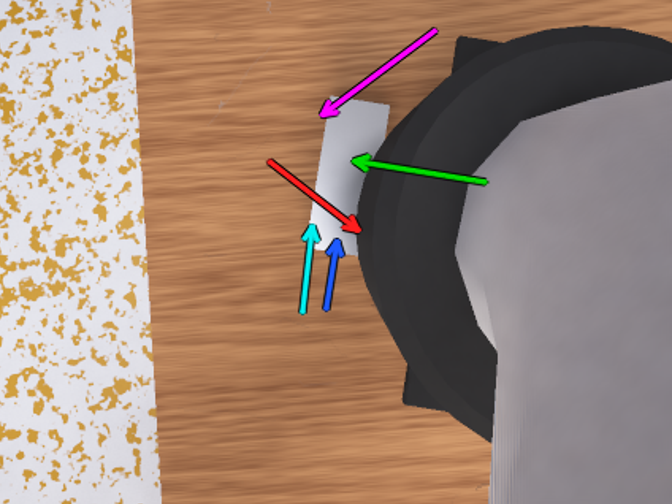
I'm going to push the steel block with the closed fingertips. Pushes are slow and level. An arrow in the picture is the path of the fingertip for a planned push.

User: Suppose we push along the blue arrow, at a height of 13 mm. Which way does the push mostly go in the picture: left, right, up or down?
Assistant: up

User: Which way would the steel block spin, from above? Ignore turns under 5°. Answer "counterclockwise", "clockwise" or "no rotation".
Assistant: no rotation
